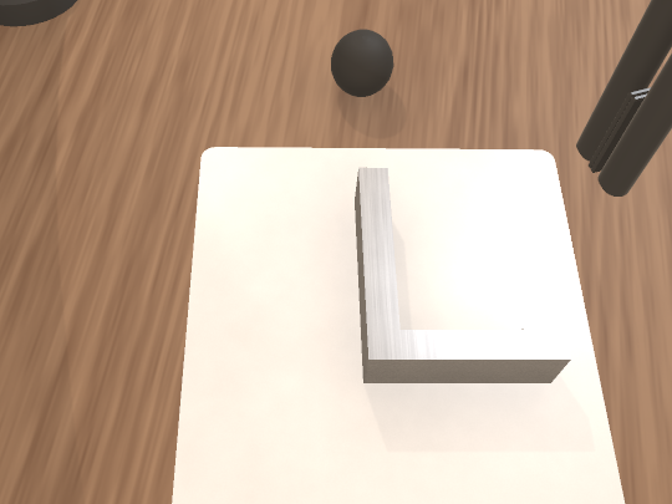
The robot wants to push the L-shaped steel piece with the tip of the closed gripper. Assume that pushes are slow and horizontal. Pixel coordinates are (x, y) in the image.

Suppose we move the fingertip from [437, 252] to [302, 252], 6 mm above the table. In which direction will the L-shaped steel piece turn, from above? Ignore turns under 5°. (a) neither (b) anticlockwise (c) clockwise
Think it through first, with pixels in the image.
In the image, it goes mostly left.
The center of mass is at [416, 305]. Projected to the push's height, it's at [413, 314].
The push's line passes above the center of mass.
Pushing left, above the center of mass, turns it counterclockwise.
Answer: b
